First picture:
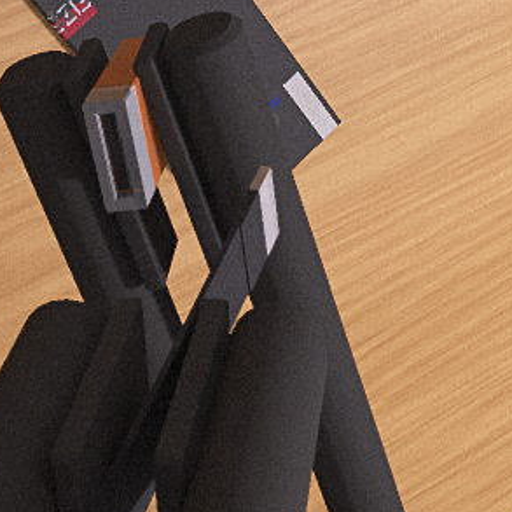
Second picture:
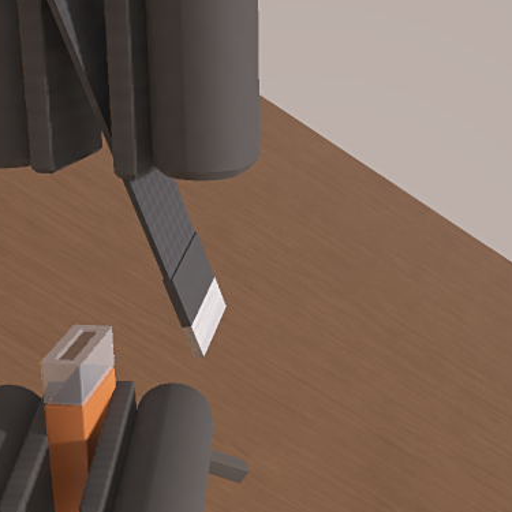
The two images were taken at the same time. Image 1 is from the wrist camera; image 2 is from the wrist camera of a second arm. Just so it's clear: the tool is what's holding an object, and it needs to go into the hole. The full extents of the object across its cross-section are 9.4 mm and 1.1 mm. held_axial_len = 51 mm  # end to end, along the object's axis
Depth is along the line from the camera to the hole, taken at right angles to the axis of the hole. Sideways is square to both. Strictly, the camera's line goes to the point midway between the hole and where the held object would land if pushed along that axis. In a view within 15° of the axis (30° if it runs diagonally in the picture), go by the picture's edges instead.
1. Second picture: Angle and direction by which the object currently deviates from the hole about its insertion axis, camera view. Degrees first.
7° clockwise
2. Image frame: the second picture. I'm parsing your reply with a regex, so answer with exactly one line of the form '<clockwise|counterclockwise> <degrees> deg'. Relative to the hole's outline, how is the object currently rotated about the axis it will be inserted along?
clockwise 7 deg
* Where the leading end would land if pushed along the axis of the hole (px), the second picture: (211, 366)
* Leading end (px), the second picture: (210, 331)
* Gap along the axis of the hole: 4 mm
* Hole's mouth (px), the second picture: (77, 343)
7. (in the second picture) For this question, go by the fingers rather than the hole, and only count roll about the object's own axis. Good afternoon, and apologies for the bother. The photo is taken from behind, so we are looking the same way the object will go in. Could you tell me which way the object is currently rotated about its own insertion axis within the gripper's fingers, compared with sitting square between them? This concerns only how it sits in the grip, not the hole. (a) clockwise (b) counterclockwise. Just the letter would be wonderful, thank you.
b
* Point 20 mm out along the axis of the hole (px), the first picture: (75, 231)
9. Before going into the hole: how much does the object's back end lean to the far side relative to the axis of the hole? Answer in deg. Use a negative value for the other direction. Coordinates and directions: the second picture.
-11
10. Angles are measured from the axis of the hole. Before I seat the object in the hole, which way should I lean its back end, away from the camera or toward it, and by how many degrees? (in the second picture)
Away from the camera, by 11 degrees.
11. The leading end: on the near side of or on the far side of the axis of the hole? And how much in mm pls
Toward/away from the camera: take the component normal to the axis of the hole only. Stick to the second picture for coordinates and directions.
Near side, 9 mm
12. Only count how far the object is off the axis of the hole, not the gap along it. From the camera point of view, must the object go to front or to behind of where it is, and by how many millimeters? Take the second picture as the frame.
To behind, 9 mm
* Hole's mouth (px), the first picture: (115, 156)
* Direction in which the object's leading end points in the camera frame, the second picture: [0.28, 0.77, 0.57]
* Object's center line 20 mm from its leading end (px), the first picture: (209, 325)
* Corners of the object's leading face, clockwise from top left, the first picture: (260, 165), (270, 166), (278, 232), (269, 231)
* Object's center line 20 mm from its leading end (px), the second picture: (146, 172)
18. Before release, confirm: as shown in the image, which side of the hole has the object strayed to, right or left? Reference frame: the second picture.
Right
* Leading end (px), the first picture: (270, 199)
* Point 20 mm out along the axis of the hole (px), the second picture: (65, 175)
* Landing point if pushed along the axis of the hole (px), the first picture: (274, 184)
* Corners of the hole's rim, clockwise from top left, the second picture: (83, 329), (96, 329), (71, 359), (57, 358)
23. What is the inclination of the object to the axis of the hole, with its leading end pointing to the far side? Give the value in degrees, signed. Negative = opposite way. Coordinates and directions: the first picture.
-21
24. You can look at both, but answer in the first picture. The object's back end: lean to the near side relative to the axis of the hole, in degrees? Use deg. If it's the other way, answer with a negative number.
-21
